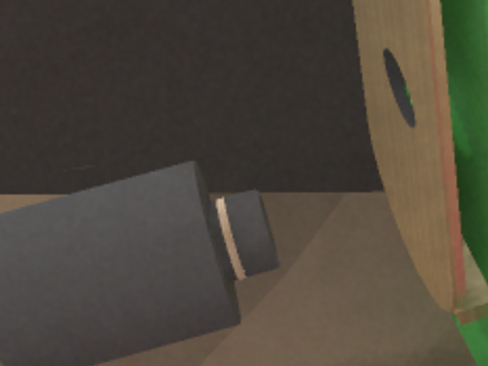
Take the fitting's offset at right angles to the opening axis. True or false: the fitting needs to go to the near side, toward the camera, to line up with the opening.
True
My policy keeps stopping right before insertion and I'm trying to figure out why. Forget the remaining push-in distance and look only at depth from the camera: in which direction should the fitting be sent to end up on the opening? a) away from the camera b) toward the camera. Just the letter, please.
b
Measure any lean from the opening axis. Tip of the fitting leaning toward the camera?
Yes
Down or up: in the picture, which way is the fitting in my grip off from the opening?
down
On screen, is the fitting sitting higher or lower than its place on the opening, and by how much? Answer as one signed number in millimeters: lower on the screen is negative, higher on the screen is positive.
-11 mm
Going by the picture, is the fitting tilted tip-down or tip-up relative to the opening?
tip-down
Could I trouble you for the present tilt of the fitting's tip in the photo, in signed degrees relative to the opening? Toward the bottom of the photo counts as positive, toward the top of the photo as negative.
+4°
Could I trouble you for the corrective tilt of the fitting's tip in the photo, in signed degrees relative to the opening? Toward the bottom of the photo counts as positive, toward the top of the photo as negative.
-4°
